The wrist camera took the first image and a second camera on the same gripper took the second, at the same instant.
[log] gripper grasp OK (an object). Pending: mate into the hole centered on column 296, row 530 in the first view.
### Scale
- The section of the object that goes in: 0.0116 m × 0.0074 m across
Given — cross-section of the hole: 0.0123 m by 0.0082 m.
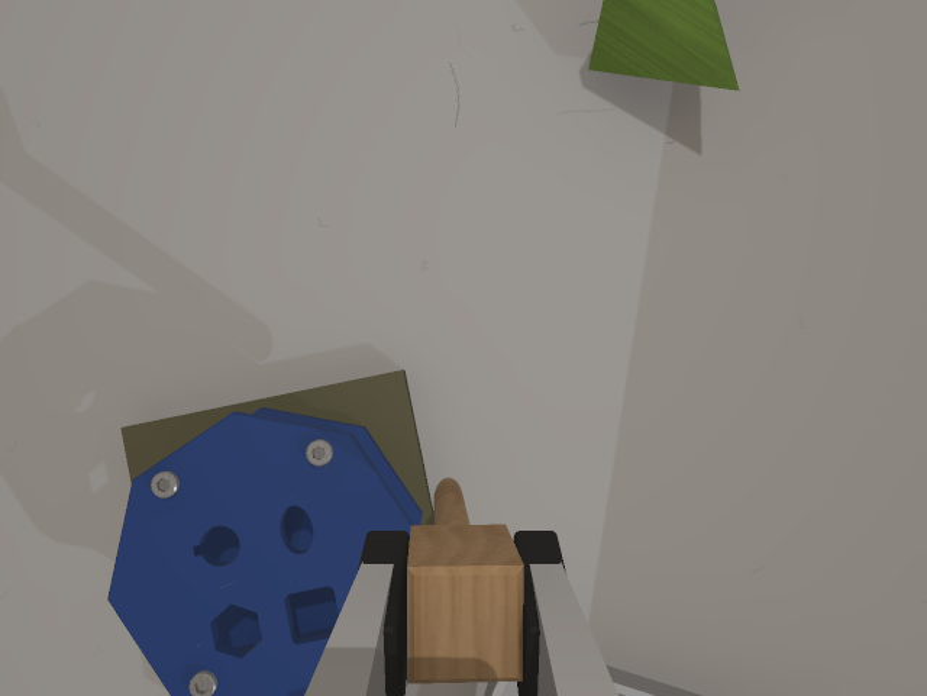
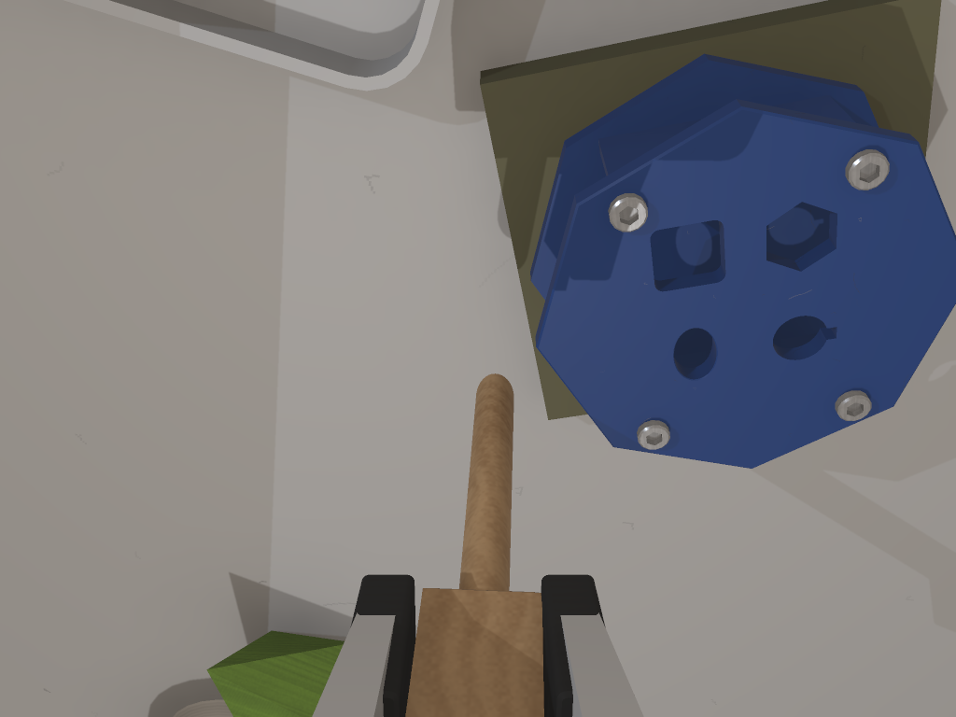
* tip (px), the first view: (448, 500)
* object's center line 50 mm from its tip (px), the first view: (456, 561)
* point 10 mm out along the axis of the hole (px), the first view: (287, 539)
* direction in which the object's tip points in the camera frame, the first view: [-0.05, -0.01, 1.00]
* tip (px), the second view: (495, 398)
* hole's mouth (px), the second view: (695, 354)
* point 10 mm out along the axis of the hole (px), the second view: (706, 385)
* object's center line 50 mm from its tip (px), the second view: (483, 595)
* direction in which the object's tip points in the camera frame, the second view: [0.05, -0.54, 0.84]
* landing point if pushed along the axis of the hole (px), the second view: (494, 386)
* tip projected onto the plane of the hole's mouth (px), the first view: (448, 498)
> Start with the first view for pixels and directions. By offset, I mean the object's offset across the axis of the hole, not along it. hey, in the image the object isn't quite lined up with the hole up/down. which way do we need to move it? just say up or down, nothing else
down
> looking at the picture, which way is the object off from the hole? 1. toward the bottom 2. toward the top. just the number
2
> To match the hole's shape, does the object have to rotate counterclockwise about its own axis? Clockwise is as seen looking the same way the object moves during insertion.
yes
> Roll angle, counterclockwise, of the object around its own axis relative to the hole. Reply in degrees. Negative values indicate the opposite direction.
-11.6
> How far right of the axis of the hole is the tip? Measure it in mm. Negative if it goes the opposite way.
39
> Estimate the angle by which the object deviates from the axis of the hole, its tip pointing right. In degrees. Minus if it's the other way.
-2.2
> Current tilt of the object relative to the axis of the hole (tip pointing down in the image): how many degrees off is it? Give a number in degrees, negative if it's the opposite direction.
-2.5
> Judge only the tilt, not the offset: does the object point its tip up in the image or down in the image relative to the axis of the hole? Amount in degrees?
up, 2.5 degrees
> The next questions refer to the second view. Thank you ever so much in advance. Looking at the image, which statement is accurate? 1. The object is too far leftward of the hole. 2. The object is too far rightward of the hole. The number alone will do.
1
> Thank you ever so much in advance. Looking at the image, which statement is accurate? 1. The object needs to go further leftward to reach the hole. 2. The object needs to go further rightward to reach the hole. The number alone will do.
2
